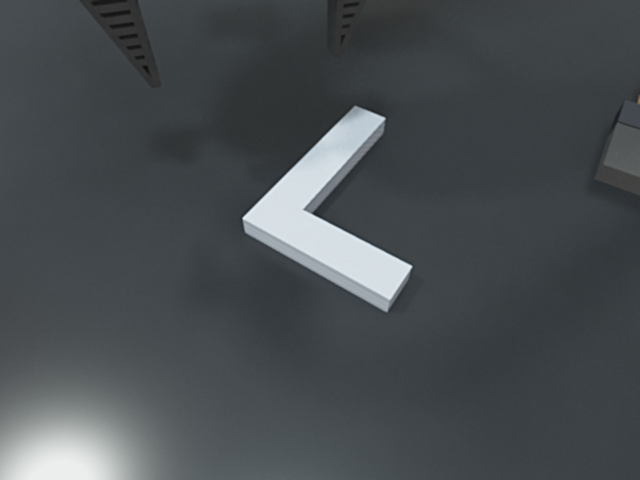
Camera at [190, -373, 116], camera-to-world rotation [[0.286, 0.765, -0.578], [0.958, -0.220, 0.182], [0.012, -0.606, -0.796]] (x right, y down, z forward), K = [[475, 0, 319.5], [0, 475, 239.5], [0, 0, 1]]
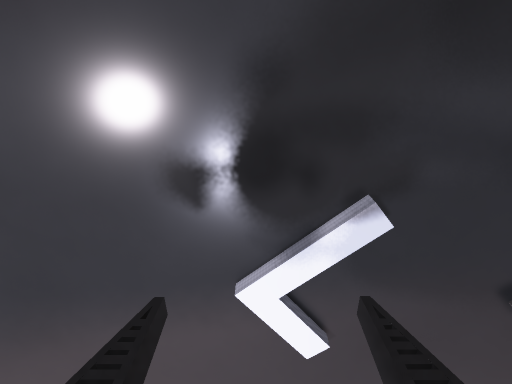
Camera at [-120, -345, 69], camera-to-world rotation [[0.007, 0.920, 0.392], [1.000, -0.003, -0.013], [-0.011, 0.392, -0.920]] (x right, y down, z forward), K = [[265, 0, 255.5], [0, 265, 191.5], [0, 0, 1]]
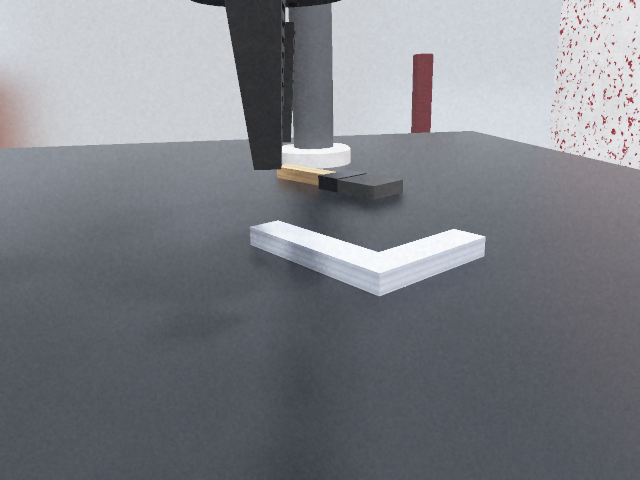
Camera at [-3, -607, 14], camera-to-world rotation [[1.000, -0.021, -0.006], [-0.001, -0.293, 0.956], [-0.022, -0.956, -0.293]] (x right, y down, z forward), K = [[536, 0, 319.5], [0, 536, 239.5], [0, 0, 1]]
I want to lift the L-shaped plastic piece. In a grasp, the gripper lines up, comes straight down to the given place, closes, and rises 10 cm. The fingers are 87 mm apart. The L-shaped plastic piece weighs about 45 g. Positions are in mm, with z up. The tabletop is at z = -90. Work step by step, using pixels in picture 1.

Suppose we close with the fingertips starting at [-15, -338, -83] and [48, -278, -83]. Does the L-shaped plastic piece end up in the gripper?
Open fingertips: [274, 166] and [409, 223]
Their height above the table: 7 mm
Way in: clear.
The fingers overlap it by 5 mm from their tips.
Width at the pads: 22 mm
Once gripped, the pads press on it head-on.
Weight: about 45 g
Center of mass: [327, 200], 17 mm horizontally from the middle of where it's gripped
The pads can hold that.
Answer: Yes.
